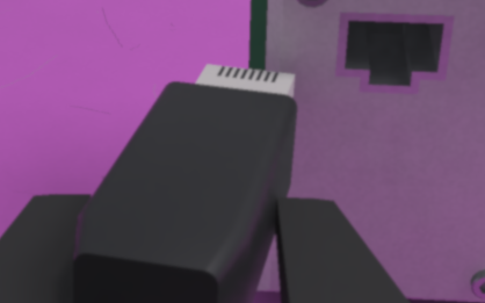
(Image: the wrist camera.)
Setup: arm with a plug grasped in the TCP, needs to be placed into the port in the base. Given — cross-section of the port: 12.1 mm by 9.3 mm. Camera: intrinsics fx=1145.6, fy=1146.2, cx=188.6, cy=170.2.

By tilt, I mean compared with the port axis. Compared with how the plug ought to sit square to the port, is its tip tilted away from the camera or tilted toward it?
Away from the camera
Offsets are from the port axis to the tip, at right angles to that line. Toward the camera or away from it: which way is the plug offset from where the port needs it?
Away
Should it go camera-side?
Yes.
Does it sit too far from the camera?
Yes.
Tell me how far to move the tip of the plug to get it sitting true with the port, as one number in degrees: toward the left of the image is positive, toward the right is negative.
7.0°
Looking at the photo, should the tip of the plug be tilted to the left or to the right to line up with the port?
To the left.
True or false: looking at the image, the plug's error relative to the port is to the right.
False
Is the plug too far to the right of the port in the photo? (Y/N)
N
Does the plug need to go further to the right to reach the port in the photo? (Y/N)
Y
